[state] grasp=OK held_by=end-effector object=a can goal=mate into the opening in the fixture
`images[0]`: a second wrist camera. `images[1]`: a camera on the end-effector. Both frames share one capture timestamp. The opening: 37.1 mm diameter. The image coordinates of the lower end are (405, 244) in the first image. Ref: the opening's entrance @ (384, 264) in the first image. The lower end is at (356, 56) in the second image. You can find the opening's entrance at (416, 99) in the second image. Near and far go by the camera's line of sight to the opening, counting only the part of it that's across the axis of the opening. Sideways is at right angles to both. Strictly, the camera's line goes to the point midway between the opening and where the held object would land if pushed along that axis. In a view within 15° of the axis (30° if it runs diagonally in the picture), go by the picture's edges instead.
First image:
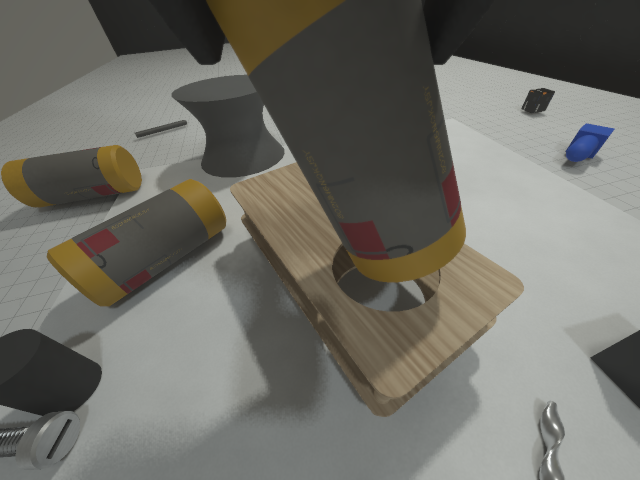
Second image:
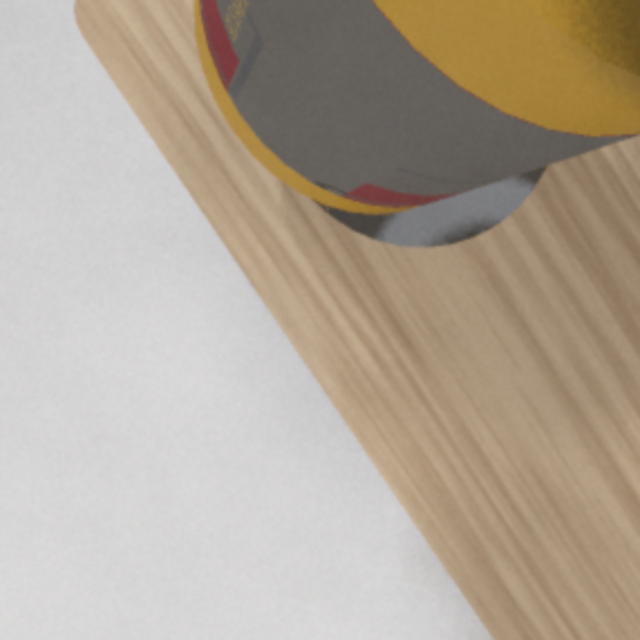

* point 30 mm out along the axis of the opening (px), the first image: (397, 191)
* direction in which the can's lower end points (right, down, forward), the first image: [0.45, 0.72, 0.53]
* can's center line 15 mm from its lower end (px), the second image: (389, 20)
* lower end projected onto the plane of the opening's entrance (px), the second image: (373, 92)
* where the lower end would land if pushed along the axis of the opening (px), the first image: (400, 265)
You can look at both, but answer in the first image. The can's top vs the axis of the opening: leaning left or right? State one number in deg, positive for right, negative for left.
-25
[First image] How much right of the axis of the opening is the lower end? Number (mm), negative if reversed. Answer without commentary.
5.3
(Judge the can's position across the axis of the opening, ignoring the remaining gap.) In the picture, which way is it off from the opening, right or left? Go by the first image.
right
